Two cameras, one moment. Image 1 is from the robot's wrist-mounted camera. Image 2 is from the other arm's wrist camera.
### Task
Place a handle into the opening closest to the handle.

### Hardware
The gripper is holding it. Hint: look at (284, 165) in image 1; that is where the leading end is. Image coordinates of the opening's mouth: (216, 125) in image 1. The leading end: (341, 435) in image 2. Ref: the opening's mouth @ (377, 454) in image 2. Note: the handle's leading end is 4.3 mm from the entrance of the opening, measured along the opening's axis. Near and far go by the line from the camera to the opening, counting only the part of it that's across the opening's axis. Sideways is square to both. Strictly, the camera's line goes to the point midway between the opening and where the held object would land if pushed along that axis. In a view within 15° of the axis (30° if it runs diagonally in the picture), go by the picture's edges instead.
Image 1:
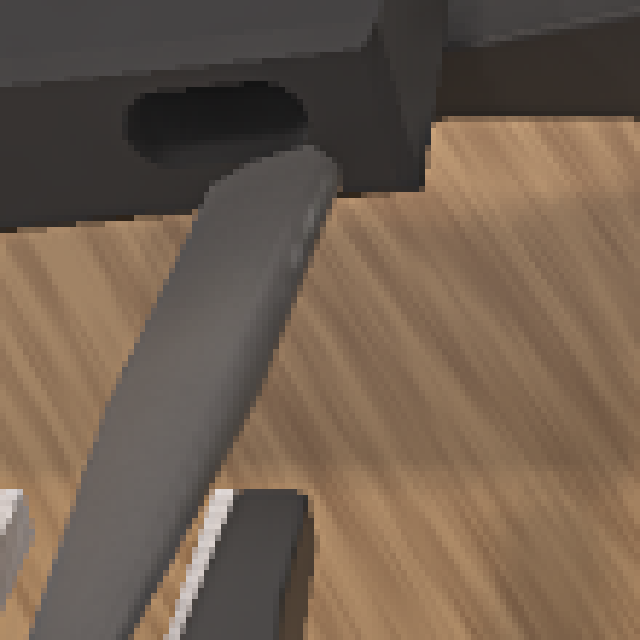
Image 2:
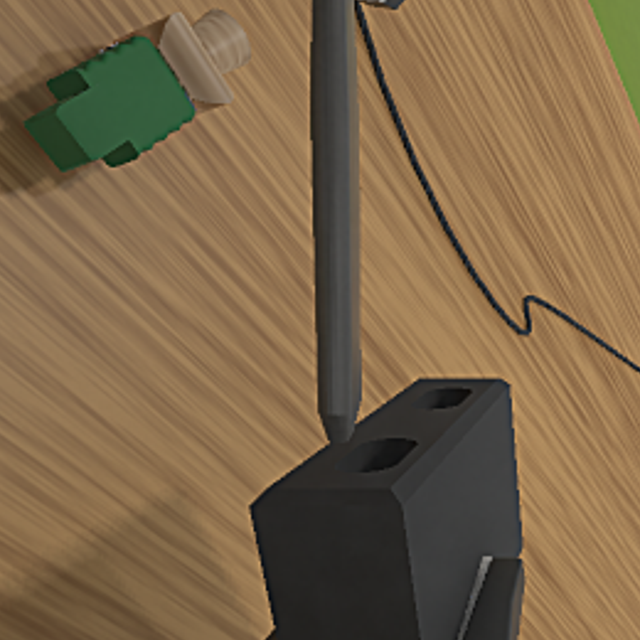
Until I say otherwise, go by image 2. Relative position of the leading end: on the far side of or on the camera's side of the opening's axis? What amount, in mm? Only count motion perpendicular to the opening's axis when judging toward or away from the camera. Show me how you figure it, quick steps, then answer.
Image 2: leading end at (341, 435), opening at (377, 454)
Image 1: leading end at (284, 165), opening at (216, 125)
Let g be the gap along the axis, d the offset away from image 2's camera, and s the offset to the right in image 2
s ≈ -4.2 mm
In image 2 it looks 2.8 mm out along the axis: 0.97 g + 0.26 d = 2.8
In image 1 it looks 6.6 mm across the axis (right is positive): -0.66 d - 0.75 s = 6.6
Solving: g = 4.3 mm, d = -5.2 mm
So: 5.2 mm to the camera's side
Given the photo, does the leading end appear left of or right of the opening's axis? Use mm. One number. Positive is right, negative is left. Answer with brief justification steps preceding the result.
Leading end at (341, 435), opening at (377, 454)
Gap along the axis ≈ 4.3 mm
Pushed straight in, it lands at (346, 467)
Its miss has a component of 33.3 px left
Scale that way ≈ 7.87 px/mm
Offset = 33.3 / 7.87 = 4.2 mm
So: -4.2
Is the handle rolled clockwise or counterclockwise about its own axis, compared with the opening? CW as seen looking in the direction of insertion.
Counterclockwise
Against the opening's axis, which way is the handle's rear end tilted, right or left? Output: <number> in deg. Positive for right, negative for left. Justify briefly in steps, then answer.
Leading end at (341, 435)
30 mm back along its center line: (336, 183)
If it were straight, that would be at (300, 181)
The difference has a component of 36.5 px right
At about 9.19 px/mm, that's 36.5 / 9.19 = 4.0 mm
Its rear end leans asin(4.0 / 30) = 8° that way, so its leading end points left
So: 8
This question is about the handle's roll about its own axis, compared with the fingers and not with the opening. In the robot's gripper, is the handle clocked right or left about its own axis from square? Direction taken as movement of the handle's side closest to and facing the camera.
Right
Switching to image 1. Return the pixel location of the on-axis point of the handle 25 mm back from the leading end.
(219, 316)
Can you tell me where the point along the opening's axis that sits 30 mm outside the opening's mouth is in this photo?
(159, 338)
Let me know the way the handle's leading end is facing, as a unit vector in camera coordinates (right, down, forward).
[0.04, -0.63, 0.77]
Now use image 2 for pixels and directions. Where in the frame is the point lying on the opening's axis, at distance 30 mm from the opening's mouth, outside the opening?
(343, 219)
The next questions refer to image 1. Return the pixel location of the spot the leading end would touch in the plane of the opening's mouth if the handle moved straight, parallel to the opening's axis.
(290, 138)
